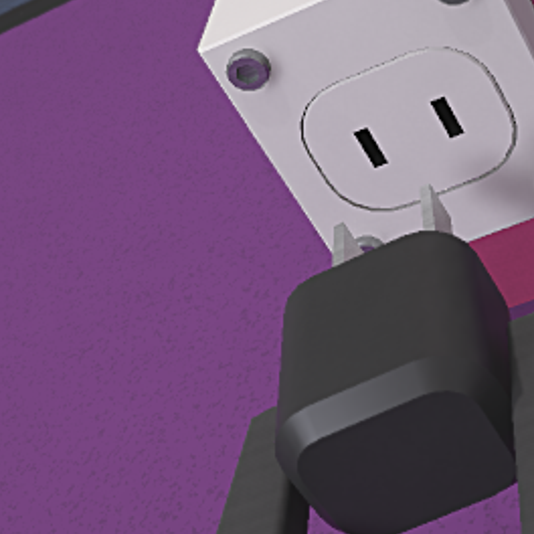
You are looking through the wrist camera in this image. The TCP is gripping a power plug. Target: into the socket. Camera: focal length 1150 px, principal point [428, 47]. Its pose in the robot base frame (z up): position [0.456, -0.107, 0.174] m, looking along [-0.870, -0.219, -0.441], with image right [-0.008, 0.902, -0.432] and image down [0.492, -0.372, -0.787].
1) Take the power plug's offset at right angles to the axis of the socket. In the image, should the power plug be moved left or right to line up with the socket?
Right
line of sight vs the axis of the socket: 34°
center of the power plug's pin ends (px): [392, 220]
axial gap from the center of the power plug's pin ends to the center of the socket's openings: 21.7 mm
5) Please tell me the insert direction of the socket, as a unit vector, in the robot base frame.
[-1.00, 0.00, 0.00]
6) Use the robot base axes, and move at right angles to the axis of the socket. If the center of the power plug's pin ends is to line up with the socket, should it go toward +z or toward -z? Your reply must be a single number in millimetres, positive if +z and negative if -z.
-1.3
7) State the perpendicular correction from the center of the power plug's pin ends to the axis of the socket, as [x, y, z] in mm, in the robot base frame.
[0.0, 1.3, -1.3]
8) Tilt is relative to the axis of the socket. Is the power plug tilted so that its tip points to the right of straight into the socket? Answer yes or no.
no
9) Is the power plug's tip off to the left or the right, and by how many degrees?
The left, 4°
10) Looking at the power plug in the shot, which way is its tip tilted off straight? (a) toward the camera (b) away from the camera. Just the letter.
b
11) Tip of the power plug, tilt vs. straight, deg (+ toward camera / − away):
-2°
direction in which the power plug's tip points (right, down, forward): [-0.06, -0.46, 0.89]
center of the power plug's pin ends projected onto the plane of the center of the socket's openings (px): [397, 129]
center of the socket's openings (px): [408, 132]
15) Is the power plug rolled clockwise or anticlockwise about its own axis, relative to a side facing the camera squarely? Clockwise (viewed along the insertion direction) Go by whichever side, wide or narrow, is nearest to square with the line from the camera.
anticlockwise
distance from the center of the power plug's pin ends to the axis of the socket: 1.8 mm
